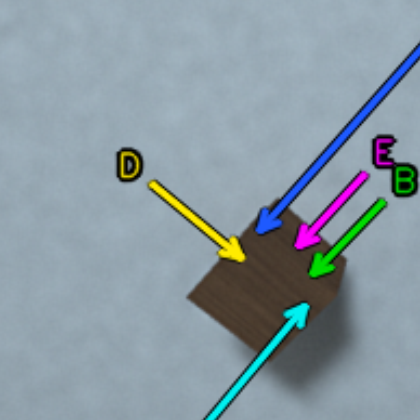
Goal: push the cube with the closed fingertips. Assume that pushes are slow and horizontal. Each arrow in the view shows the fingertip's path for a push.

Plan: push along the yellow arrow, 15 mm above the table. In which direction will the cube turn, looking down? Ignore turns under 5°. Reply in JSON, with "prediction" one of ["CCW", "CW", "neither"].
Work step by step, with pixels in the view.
The push goes from (152, 184) to (240, 257).
In the view, it goes mostly right.
The center of mass is at (273, 276). Projected to the push's height, it's at (269, 282).
The push's line passes through the center of mass.
Pushing right, through the center of mass, slides it with almost no turn.
Answer: {"prediction": "neither"}
